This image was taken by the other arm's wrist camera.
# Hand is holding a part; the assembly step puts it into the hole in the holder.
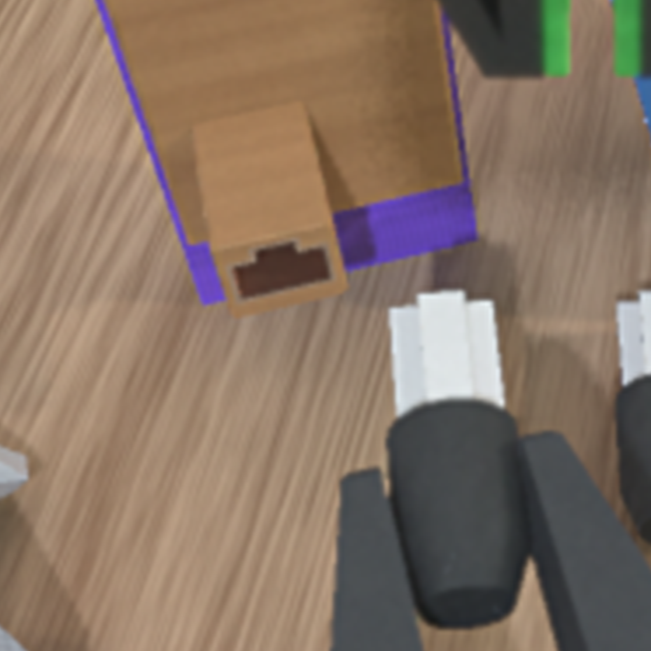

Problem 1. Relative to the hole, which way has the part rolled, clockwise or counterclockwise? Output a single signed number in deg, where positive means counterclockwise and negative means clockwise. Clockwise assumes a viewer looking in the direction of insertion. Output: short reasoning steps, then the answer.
Across its tip, its midline runs from (390, 323) to (491, 316)
Matched to the hole, that would run from (391, 326) to (491, 313)
So it's rolled about 4° clockwise
Final answer: -4

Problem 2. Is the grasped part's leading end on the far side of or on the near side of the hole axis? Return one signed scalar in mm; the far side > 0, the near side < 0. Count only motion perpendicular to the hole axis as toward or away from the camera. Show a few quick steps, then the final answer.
Tip at (441, 319), hole at (281, 273)
Gap along the axis ≈ 22.1 mm
Pushed straight in, it lands at (403, 181)
Its miss has a component of 61.3 px to the near side
Scale that way ≈ 5.15 px/mm
Offset = 61.3 / 5.15 = 11.9 mm
Final answer: -11.9

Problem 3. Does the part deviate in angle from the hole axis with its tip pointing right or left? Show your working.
Tip at (441, 319)
30 mm back along its center line: (462, 553)
If it were straight, that would be at (503, 543)
The difference has a component of 41.2 px left
At about 9.65 px/mm, that's 41.2 / 9.65 = 4.3 mm
Its back end leans asin(4.3 / 30) = 8° that way, so its tip points right
Final answer: right

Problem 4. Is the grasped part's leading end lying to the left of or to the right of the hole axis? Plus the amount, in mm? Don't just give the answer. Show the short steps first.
Tip at (441, 319), hole at (281, 273)
Gap along the axis ≈ 22.1 mm
Pushed straight in, it lands at (403, 181)
Its miss has a component of 139.4 px right
Scale that way ≈ 8.04 px/mm
Offset = 139.4 / 8.04 = 17.3 mm
Final answer: 17.3 mm right

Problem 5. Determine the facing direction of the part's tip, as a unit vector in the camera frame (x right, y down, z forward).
[-0.13, -0.77, 0.63]

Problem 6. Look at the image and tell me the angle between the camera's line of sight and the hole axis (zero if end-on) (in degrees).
51

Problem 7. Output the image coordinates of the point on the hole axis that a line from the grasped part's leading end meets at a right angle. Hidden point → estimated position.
(310, 413)
